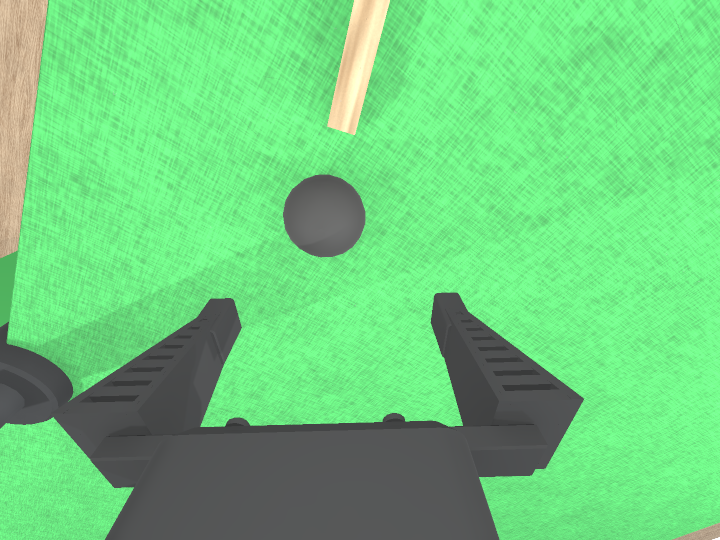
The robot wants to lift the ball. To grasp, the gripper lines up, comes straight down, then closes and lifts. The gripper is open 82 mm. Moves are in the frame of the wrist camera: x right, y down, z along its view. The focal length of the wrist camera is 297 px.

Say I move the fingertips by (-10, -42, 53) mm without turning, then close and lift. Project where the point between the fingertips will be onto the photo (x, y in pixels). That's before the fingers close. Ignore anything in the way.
(326, 229)

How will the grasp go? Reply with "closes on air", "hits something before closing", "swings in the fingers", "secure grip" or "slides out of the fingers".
secure grip

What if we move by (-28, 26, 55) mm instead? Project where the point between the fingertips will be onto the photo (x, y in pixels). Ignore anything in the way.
(297, 342)

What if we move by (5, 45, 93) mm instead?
(352, 355)

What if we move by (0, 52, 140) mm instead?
(348, 347)

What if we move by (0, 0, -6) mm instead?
(334, 313)
